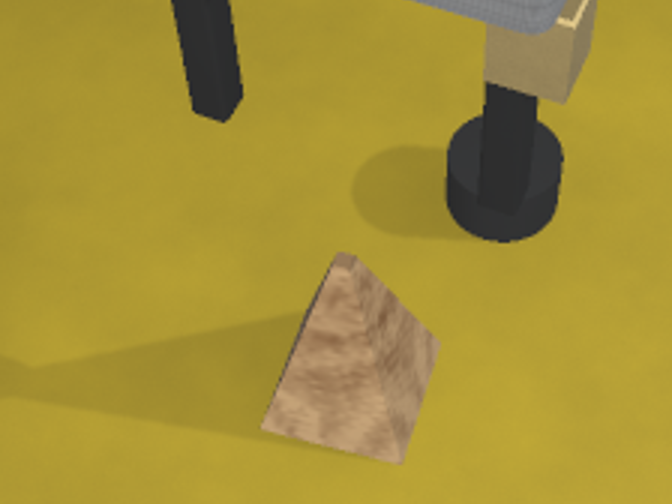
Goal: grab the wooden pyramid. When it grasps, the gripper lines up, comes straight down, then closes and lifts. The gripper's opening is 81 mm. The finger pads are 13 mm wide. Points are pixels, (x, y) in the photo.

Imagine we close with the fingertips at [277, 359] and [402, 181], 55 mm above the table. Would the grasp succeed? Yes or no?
Yes
